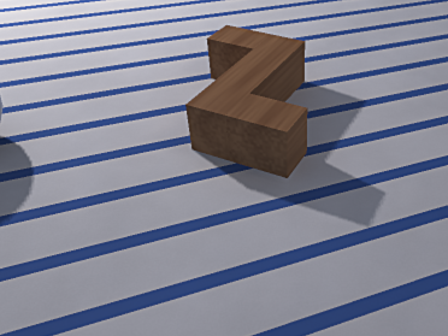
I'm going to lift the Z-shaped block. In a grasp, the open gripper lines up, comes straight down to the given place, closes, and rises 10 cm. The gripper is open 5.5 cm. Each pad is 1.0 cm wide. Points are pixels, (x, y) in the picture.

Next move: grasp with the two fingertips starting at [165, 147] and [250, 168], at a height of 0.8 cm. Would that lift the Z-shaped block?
No
